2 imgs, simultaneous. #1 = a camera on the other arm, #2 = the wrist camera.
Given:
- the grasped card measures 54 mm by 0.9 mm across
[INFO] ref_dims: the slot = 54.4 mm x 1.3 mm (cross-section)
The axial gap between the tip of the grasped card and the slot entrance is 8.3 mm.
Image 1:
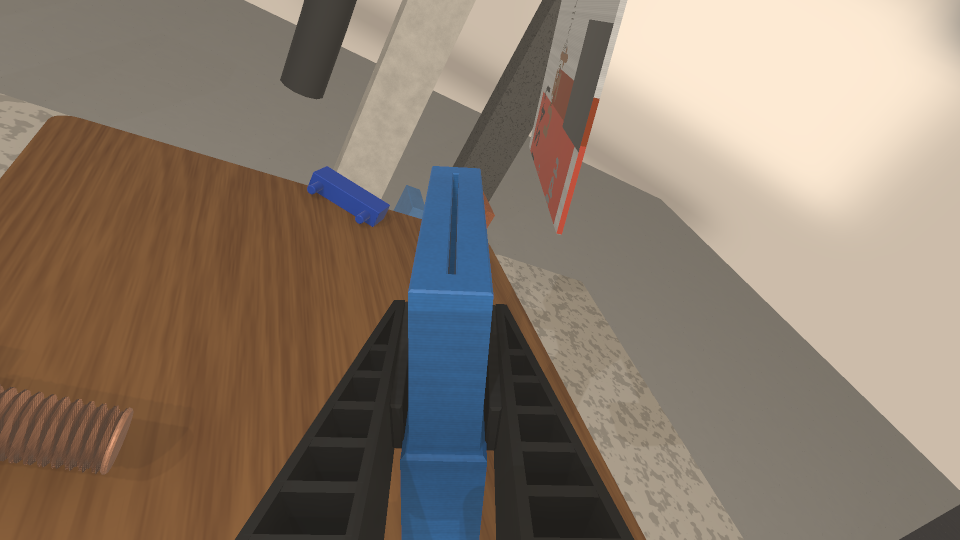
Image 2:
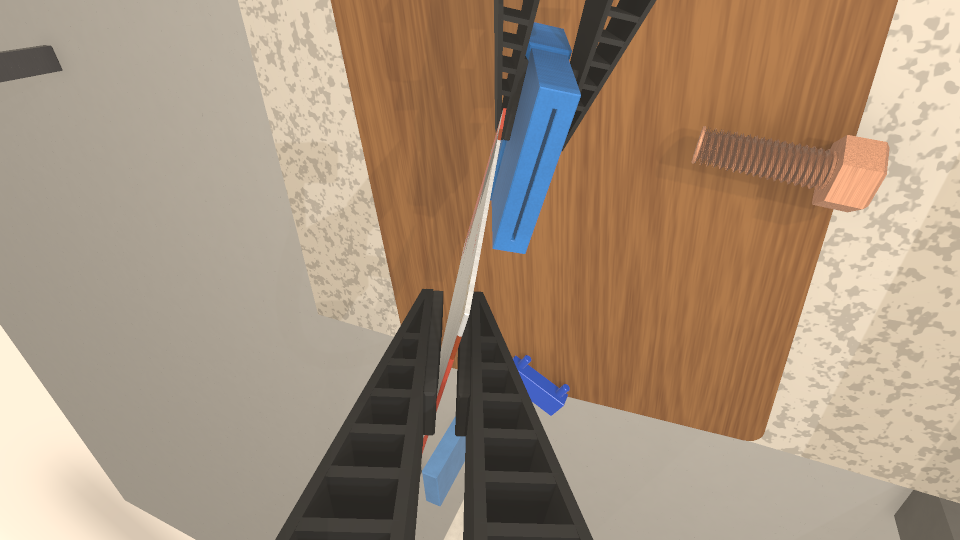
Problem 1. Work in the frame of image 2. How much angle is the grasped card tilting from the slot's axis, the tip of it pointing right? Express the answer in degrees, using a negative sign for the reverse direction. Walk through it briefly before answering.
Tip at (483, 183)
50 mm back along its center line: (462, 283)
If it were straight, that would be at (483, 288)
The difference has a component of 20.0 px left
At about 3.85 px/mm, that's 20.0 / 3.85 = 5.2 mm
Its rear end leans asin(5.2 / 50) = 6° that way, so its tip points right
Answer: 6
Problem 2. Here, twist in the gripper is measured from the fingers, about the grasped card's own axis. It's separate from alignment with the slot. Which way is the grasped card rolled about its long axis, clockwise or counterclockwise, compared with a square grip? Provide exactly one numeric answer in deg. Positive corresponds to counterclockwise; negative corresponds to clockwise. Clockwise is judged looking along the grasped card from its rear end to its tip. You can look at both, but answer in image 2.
-9
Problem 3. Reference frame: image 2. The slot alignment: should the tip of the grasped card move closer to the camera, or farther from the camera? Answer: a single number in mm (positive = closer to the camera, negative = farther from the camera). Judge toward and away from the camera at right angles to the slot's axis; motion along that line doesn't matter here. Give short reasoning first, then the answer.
Image 2: tip at (483, 183), slot at (531, 181)
Image 1: tip at (541, 181), slot at (454, 212)
Let g be the gap along the axis, d the offset away from image 2's camera, and s the offset to the right in image 2
s ≈ -16.6 mm
In image 2 it looks -2.0 mm out along the axis: 0.54 g + 0.84 d + 0.07 s = -2.0
In image 1 it looks 7.3 mm out along the axis: 0.93 g + 0.36 d - 0.11 s = 7.3
Solving: g = 8.4 mm, d = -6.4 mm
Answer: -6.4
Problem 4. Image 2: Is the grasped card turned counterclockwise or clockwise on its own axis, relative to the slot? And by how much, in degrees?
clockwise, 2 deg
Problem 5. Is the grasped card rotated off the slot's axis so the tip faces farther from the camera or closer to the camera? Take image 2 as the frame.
farther
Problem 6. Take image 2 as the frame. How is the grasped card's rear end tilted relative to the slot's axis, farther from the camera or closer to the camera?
closer
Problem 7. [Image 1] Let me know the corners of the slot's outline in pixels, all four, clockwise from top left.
(453, 174), (458, 174), (455, 270), (448, 270)
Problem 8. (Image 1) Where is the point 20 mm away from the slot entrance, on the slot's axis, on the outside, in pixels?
(458, 116)
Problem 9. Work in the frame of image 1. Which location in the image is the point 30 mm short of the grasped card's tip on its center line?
(580, 21)
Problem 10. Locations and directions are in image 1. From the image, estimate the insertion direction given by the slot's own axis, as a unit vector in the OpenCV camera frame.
[-0.06, 0.88, 0.48]
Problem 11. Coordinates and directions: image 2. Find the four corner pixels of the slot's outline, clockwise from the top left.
(551, 112), (555, 112), (515, 239), (511, 238)
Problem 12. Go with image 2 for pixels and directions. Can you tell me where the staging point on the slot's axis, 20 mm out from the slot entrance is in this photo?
(536, 215)
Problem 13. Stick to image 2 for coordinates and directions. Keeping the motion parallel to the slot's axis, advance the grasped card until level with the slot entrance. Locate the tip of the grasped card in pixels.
(483, 170)
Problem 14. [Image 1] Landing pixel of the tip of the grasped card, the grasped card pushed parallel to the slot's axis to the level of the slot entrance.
(536, 218)
